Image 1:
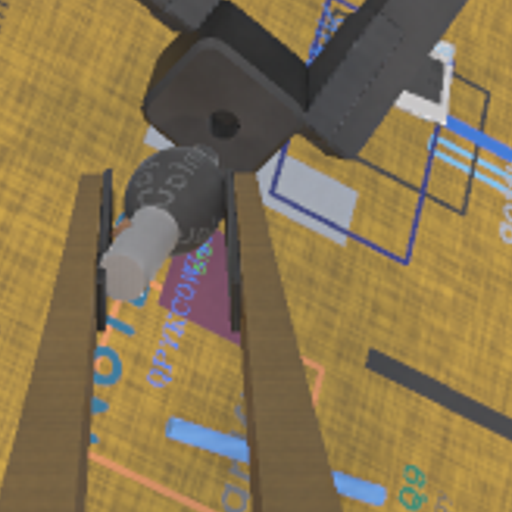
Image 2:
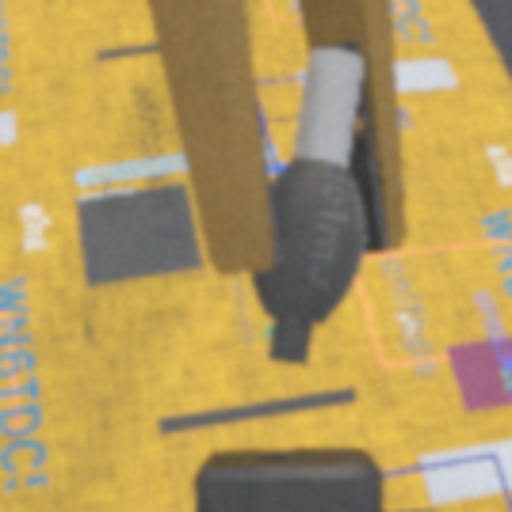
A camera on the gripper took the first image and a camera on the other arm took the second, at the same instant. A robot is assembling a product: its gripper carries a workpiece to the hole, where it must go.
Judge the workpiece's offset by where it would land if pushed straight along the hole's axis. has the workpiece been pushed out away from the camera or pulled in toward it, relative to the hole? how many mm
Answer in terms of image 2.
pushed out away from the camera, 1.2 mm

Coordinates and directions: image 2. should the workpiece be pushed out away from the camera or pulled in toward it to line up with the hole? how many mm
pulled in toward the camera, 1.2 mm

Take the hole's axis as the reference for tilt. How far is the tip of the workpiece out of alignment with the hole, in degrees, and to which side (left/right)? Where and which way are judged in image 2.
10.3 degrees, left

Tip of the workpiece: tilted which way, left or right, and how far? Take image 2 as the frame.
10.3° to the left

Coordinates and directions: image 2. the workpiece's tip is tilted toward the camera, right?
yes

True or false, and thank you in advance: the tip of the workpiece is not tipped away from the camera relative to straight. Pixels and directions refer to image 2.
True

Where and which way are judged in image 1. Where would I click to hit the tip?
(203, 159)

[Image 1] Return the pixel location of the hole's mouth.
(223, 124)

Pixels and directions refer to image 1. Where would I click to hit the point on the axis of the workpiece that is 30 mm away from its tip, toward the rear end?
(138, 253)

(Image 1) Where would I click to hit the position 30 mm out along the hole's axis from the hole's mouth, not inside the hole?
(199, 232)

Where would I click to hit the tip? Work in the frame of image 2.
(287, 362)

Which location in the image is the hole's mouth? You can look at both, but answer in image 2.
(278, 456)

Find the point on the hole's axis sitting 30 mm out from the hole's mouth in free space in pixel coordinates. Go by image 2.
(271, 194)

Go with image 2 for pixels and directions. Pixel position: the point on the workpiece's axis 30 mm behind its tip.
(327, 111)

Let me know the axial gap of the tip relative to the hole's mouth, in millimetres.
10.7 mm

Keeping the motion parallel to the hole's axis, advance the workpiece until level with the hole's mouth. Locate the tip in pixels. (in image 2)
(289, 454)

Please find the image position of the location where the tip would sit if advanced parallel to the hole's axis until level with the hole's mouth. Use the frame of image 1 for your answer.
(211, 124)

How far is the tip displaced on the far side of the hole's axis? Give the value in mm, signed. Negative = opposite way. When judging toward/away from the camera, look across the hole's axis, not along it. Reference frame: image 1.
0.4

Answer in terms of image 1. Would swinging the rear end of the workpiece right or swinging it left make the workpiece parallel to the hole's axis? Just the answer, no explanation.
Right

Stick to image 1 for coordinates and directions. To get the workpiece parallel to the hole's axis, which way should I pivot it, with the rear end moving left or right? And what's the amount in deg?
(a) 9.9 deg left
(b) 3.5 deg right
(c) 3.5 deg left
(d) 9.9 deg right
d
